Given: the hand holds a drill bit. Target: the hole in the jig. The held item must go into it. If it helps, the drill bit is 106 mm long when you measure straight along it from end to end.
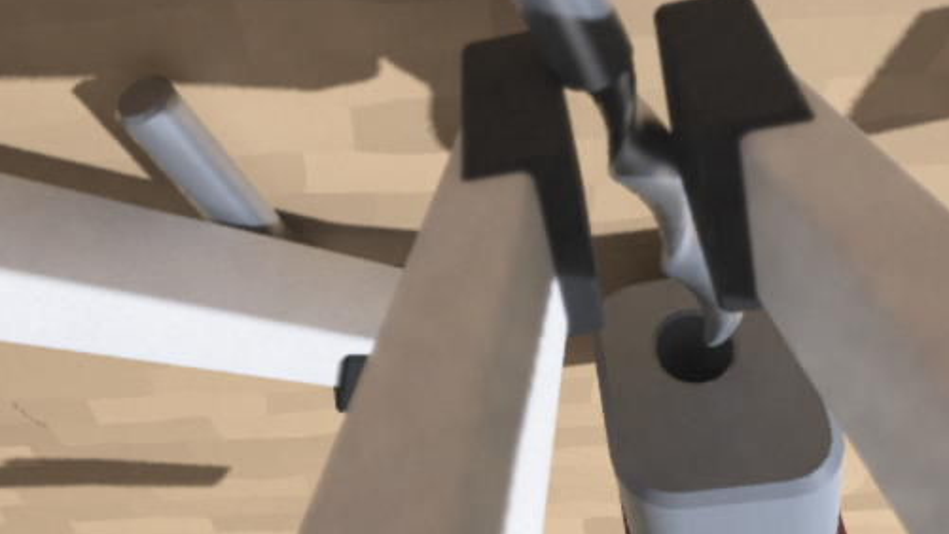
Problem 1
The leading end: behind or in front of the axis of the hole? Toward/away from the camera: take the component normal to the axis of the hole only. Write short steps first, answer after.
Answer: Leading end at [724, 321], hole at [694, 346]
Gap along the axis ≈ 8.1 mm
Pushed straight in, it lands at [726, 349]
Its miss has a component of 4.2 px toward the viewer
Scale that way ≈ 5.98 px/mm
Offset = 4.2 / 5.98 = 0.7 mm
Answer: in front
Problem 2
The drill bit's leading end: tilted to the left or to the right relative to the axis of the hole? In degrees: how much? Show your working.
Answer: Leading end at [724, 321]
50 mm back along its center line: [618, 111]
If it were straight, that would be at [706, 89]
The difference has a component of 89.7 px to the left
At about 9.2 px/mm, that's 89.7 / 9.2 = 9.8 mm
Its back end leans asin(9.8 / 50) = 11° that way, so its leading end points to the right
Answer: right, 11°
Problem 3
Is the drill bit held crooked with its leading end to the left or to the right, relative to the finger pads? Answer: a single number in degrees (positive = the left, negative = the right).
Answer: -11
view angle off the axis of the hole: 29°
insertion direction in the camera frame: [0.27, 0.66, 0.70]
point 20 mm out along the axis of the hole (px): [685, 274]
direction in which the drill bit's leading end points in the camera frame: [0.45, 0.61, 0.65]
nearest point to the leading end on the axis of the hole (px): [690, 318]
